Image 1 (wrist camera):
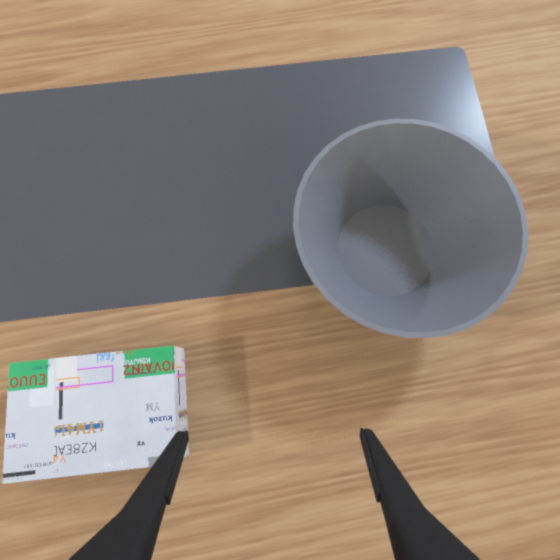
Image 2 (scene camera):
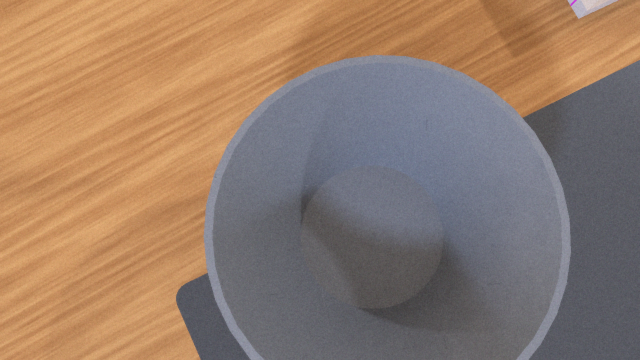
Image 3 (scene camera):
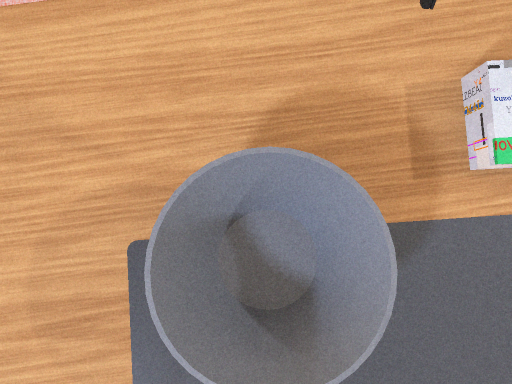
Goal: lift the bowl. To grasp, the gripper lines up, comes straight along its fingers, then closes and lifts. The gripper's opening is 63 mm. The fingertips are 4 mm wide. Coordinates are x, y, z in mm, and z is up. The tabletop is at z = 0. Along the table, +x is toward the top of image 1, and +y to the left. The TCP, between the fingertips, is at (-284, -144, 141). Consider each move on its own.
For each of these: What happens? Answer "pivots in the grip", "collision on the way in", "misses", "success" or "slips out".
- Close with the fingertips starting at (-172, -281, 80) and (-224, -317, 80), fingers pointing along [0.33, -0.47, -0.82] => misses
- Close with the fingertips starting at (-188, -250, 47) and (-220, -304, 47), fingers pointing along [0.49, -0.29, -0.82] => pivots in the grip
